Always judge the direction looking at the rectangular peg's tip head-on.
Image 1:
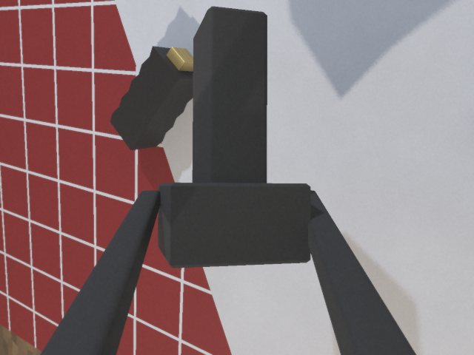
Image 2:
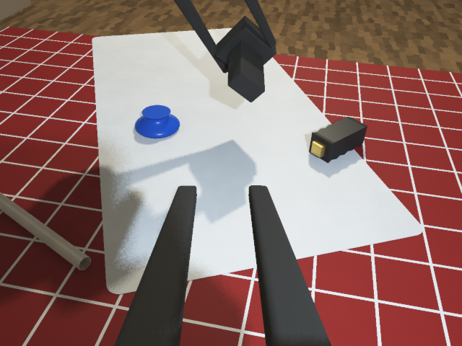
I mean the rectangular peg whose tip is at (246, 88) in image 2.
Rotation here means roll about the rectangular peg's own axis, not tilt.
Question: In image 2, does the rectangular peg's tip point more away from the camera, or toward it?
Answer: Toward
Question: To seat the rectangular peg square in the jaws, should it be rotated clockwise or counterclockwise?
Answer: Clockwise
